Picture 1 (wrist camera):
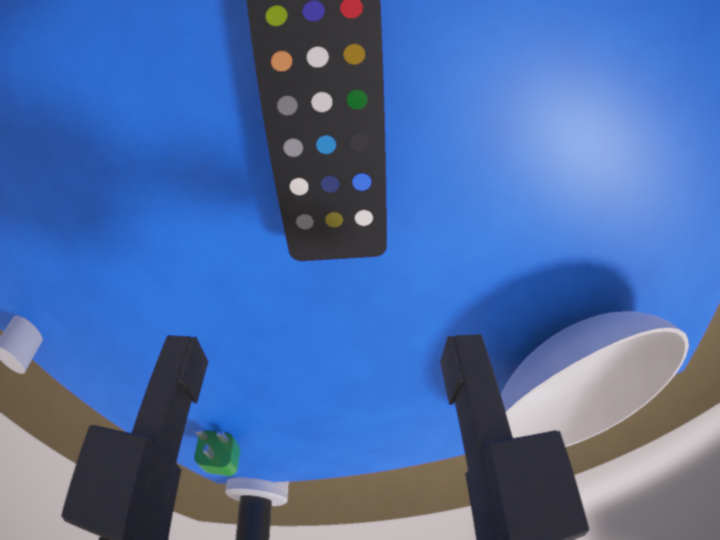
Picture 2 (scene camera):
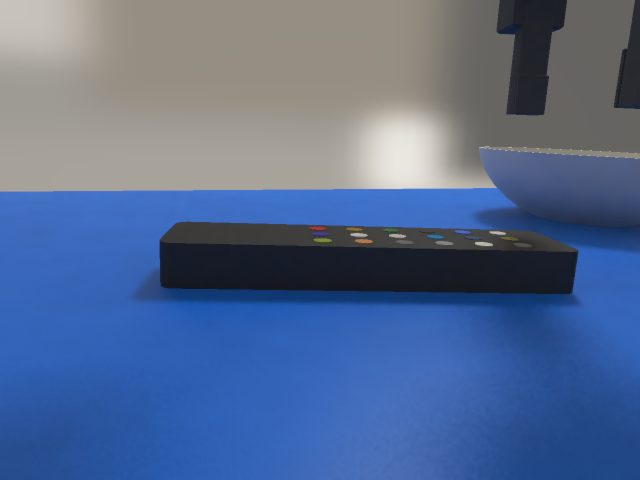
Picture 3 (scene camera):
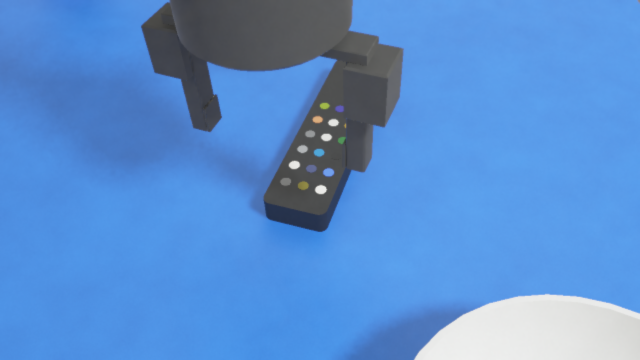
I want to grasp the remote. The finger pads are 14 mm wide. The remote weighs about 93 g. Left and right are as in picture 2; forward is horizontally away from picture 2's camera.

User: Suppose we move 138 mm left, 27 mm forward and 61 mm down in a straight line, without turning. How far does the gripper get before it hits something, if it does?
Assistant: About 132 mm
